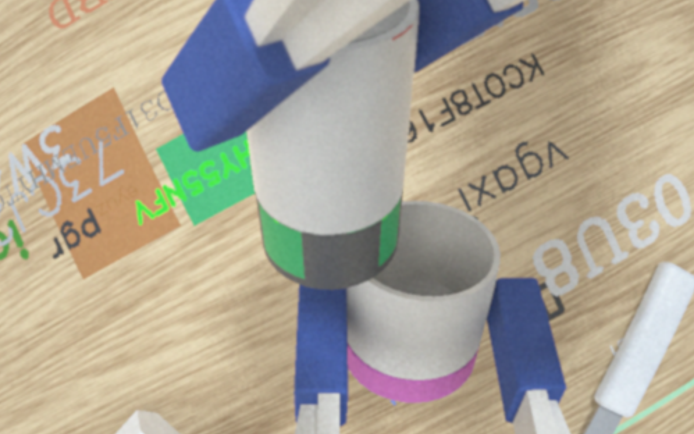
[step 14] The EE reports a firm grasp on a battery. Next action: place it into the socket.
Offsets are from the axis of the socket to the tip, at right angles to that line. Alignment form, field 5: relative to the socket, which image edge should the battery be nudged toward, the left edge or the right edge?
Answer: Right edge
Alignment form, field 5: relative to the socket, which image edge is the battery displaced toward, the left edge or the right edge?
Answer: Left edge
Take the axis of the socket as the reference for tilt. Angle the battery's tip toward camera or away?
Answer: toward
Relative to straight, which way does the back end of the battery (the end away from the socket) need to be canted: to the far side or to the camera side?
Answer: Far side
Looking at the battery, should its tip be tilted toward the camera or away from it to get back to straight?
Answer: toward
